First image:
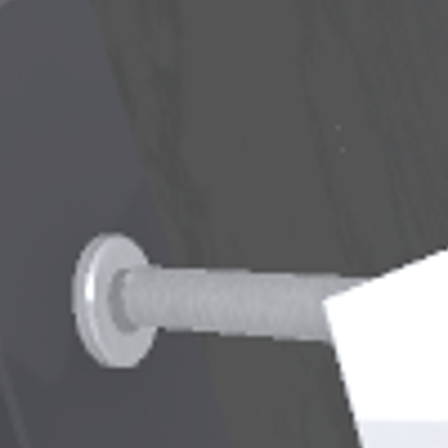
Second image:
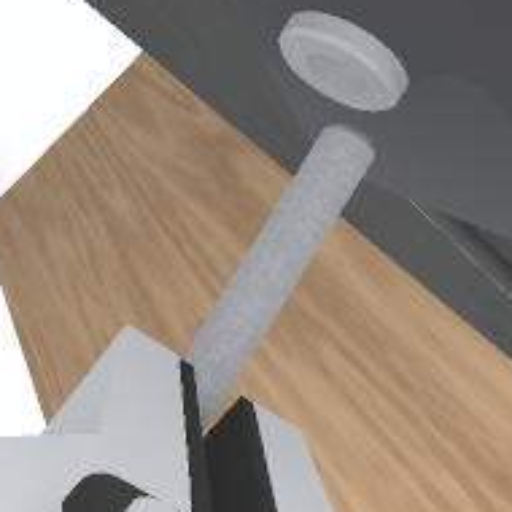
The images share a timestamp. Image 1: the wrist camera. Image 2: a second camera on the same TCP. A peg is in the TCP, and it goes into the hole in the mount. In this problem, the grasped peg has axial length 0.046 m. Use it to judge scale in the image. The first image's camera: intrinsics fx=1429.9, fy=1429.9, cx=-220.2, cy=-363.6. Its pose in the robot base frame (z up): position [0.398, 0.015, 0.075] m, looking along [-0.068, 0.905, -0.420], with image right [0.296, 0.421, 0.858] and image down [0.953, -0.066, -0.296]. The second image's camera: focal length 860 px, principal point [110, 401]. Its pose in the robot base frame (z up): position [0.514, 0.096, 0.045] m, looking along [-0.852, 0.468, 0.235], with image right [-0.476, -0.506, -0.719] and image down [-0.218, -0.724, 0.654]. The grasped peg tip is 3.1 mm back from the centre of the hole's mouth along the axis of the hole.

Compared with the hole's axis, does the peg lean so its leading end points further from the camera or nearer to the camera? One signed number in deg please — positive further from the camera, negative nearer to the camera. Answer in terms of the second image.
0.0
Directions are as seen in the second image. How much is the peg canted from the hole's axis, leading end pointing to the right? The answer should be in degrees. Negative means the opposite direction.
0.0
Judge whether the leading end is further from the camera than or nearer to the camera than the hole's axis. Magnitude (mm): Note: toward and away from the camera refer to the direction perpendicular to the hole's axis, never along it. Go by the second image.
Further, 0.5 mm
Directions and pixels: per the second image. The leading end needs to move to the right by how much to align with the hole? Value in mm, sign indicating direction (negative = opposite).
-3.8
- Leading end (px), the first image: [130, 295]
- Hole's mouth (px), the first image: [126, 301]
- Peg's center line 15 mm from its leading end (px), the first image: [294, 306]
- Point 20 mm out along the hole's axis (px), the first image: [342, 316]
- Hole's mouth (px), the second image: [334, 74]
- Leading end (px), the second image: [354, 135]
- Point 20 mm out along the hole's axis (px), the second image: [200, 293]
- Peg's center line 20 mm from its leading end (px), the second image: [220, 351]
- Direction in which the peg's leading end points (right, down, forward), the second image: [0.52, -0.85, -0.07]
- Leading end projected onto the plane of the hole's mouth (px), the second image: [375, 100]
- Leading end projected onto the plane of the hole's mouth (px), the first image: [100, 293]
